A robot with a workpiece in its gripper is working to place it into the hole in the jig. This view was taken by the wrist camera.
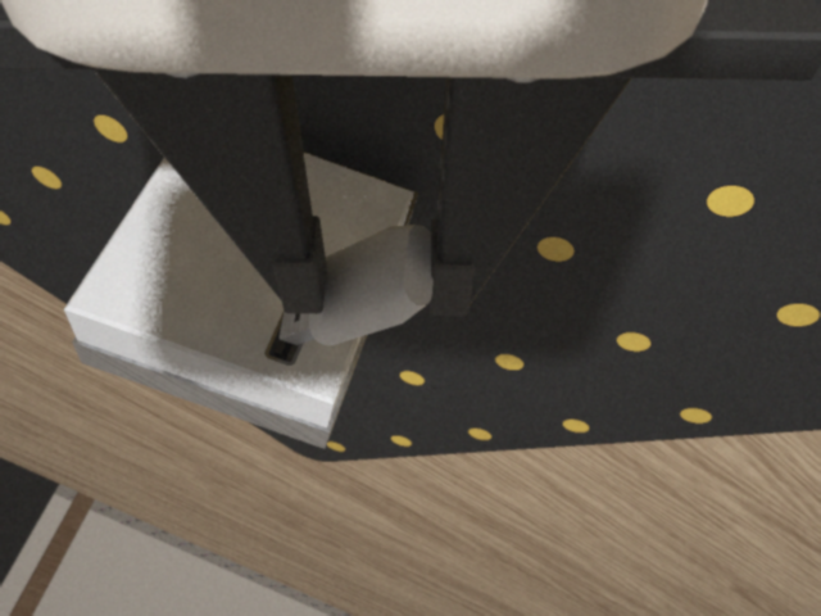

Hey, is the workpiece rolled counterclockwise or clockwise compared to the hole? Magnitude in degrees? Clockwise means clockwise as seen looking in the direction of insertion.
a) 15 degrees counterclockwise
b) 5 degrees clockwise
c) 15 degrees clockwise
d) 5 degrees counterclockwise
a

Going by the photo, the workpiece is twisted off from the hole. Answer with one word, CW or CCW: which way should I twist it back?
CW

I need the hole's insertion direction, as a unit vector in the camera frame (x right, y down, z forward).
[-0.19, 0.49, 0.85]

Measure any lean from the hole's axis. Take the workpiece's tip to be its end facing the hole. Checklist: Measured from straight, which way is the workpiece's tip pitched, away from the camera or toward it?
The tip is pitched 10° away from the camera.

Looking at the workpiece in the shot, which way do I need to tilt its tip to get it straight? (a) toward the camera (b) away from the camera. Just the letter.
a

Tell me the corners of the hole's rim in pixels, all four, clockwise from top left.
[289, 305], [312, 314], [291, 363], [267, 354]

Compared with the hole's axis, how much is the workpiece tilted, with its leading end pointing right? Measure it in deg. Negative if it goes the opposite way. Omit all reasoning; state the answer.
-32

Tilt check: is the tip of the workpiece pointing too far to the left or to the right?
left

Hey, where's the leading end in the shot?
[292, 314]

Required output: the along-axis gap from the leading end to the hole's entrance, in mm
9 mm

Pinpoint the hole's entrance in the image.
[290, 334]

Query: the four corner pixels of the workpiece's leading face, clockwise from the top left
[288, 283], [306, 291], [297, 345], [278, 339]

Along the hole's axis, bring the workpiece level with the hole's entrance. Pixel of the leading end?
[290, 334]

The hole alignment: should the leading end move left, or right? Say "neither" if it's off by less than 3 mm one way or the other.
neither
